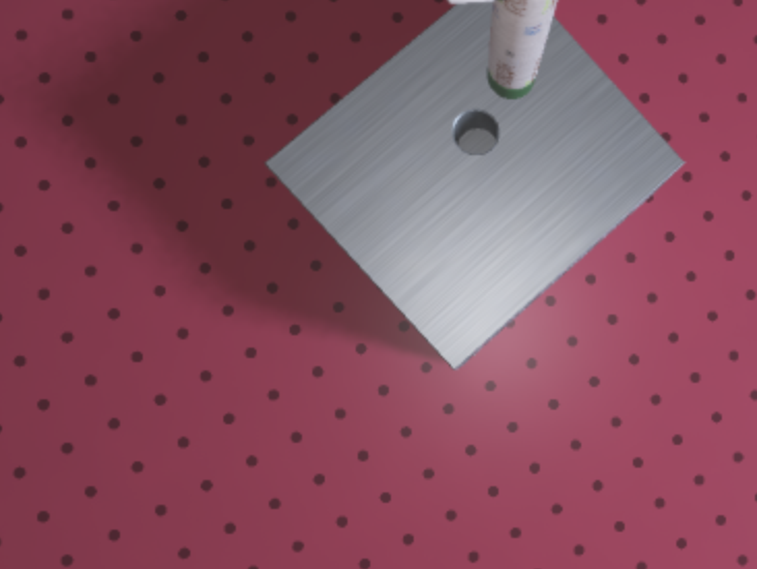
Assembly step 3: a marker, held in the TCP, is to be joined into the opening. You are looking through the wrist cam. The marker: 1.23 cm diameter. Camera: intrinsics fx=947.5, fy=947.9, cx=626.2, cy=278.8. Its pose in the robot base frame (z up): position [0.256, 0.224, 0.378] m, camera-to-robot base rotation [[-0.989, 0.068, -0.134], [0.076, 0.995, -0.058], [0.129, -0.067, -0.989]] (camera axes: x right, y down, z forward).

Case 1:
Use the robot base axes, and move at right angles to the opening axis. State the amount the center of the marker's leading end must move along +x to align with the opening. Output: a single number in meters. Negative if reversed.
0.011
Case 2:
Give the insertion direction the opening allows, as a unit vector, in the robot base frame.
[0.00, 0.00, -1.00]
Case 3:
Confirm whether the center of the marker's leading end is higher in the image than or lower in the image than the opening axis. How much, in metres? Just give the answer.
Lower, 0.004 m
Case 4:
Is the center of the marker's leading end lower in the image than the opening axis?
Yes
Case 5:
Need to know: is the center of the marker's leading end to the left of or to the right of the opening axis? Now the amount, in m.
Right, 0.011 m
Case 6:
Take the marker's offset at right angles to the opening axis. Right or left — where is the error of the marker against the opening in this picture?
Right
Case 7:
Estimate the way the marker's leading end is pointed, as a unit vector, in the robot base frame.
[0.03, -0.03, -1.00]
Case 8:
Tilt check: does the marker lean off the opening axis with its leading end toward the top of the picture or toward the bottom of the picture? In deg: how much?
Up, 1.3 degrees
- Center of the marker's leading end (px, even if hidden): (511, 76)
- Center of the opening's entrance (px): (475, 132)
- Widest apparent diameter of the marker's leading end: 41 px
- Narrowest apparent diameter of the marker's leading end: 39 px
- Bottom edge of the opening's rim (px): (475, 153)
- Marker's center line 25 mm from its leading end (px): (515, 49)
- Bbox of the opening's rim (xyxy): [453, 110, 497, 153]
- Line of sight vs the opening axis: 12.7 degrees
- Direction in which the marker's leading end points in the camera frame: [-0.17, 0.04, 0.99]
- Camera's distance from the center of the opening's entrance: 33.1 cm
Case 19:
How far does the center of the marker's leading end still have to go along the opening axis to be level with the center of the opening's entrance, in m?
Unclear from nearly end-on: roughly 0.062 to 0.096 m. A side view would help.
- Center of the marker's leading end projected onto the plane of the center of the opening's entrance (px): (509, 143)
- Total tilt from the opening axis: 2.5 degrees
